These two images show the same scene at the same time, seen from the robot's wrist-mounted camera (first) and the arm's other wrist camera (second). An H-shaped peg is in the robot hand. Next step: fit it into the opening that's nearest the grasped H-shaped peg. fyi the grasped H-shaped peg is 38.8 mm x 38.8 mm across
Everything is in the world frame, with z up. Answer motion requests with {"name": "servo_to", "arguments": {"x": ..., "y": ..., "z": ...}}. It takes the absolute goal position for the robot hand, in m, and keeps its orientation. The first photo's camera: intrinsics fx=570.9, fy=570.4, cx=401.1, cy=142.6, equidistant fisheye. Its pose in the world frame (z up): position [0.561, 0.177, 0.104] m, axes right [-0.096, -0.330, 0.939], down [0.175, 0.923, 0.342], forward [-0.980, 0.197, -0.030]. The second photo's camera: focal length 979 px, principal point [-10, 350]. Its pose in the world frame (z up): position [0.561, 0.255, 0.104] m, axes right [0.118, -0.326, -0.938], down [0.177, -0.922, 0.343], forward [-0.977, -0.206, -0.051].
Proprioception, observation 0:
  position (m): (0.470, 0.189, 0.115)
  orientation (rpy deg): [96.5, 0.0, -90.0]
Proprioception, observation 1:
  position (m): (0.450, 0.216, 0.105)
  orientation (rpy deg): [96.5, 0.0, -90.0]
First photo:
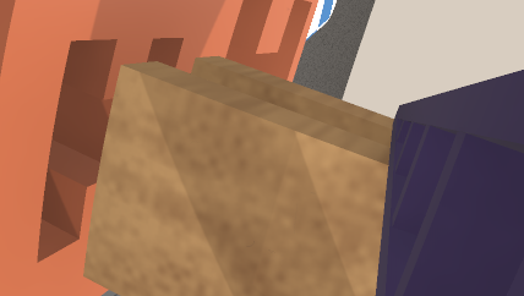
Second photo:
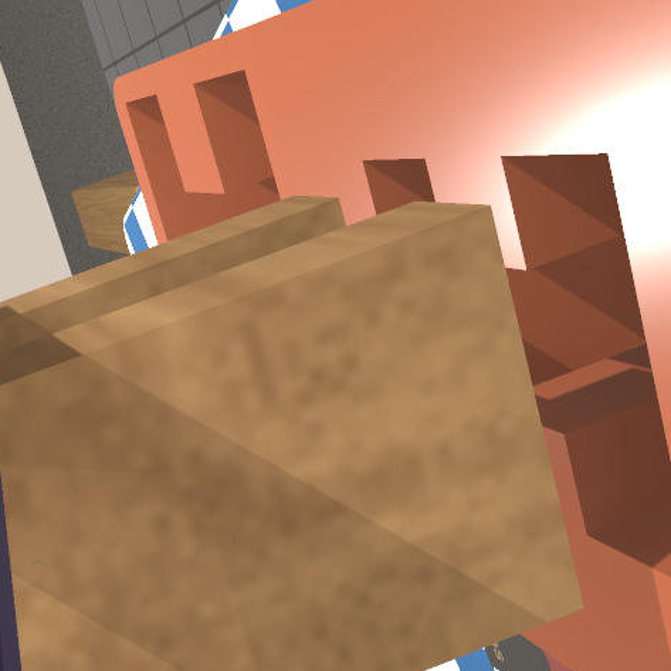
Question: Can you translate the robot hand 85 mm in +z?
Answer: {"name": "servo_to", "arguments": {"x": 0.450, "y": 0.216, "z": 0.190}}

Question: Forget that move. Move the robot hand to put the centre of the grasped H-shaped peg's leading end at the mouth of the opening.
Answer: {"name": "servo_to", "arguments": {"x": 0.451, "y": 0.216, "z": 0.095}}

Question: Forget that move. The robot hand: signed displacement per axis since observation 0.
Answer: (-0.020, 0.027, -0.010)
